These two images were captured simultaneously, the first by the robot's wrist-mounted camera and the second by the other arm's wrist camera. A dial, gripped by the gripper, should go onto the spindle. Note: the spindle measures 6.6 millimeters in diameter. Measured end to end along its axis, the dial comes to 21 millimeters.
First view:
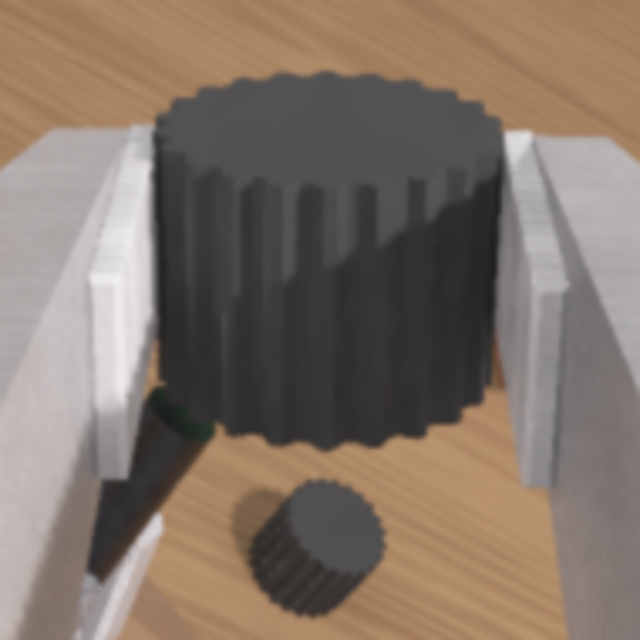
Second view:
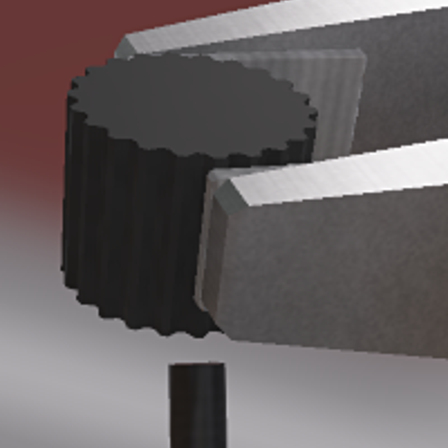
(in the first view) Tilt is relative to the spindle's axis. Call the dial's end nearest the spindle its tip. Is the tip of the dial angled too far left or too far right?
Too far right
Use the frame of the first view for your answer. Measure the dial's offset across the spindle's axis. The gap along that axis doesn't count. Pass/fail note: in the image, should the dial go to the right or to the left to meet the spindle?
To the left
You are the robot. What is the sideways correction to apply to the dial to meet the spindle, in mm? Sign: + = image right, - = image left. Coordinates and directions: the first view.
-7 mm
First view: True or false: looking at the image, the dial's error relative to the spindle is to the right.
True
